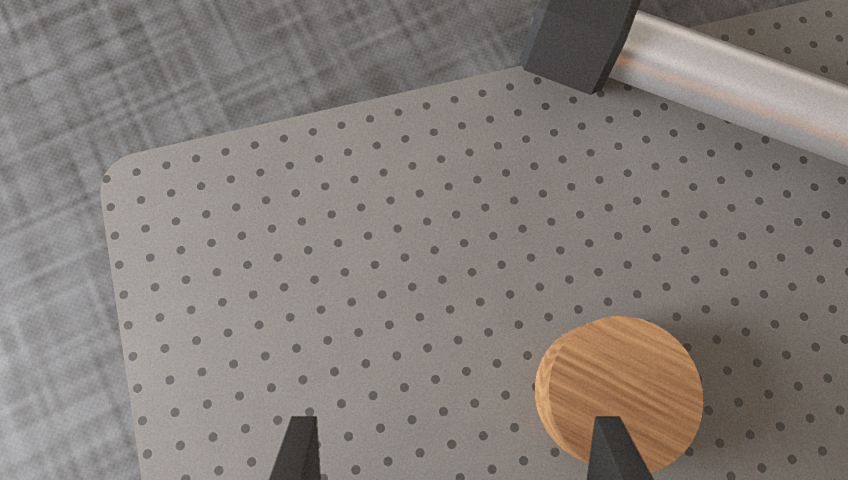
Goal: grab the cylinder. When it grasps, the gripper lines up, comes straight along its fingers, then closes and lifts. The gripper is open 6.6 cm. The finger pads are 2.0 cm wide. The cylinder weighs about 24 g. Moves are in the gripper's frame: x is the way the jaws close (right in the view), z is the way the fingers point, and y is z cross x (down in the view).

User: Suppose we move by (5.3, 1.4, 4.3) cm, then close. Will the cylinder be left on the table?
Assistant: No

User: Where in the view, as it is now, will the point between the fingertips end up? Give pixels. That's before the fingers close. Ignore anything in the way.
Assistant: (614, 391)
